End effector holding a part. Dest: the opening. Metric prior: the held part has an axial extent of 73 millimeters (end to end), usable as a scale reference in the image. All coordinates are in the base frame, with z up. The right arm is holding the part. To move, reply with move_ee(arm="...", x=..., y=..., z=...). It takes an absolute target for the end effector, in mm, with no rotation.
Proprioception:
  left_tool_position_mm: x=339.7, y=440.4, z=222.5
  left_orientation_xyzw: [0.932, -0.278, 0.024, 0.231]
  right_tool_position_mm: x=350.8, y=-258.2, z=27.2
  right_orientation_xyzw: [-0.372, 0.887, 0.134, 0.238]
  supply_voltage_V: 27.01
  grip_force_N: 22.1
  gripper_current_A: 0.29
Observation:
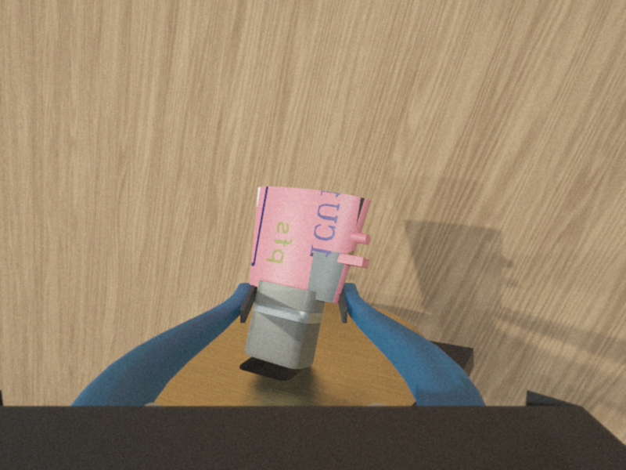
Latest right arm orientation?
[-0.372, 0.887, 0.134, 0.238]
